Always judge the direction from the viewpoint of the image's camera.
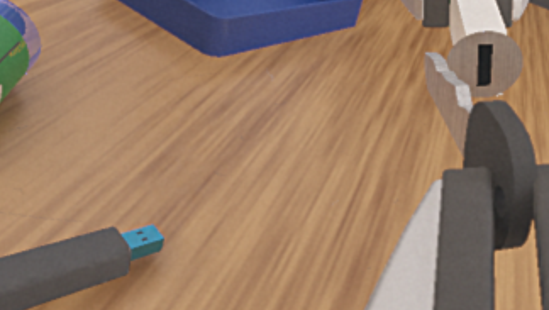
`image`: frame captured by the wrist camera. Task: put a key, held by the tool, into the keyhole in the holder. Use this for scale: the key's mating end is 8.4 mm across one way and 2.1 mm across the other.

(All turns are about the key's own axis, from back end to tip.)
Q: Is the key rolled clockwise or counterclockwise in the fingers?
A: clockwise

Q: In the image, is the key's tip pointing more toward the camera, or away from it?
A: away
